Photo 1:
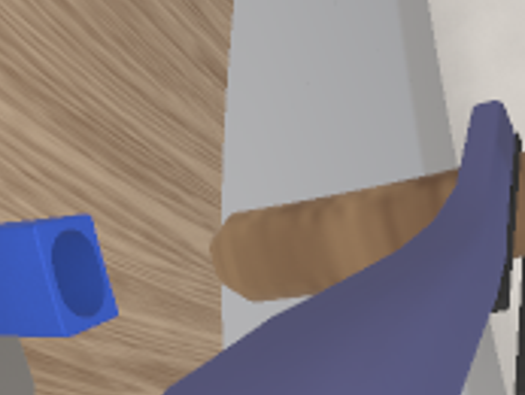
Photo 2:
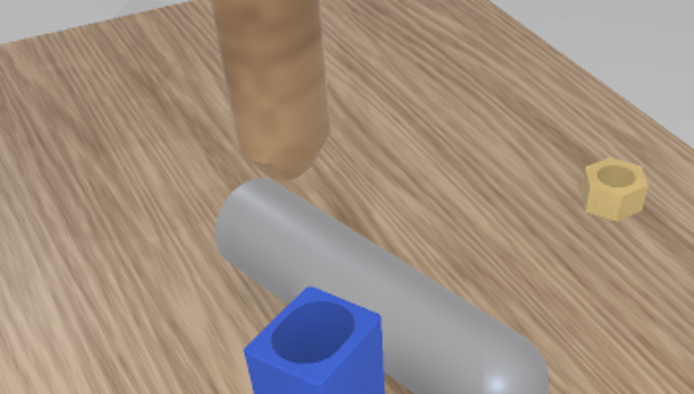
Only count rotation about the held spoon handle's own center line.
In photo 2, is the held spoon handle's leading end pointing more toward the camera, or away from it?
away
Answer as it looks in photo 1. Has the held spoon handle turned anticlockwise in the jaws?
no
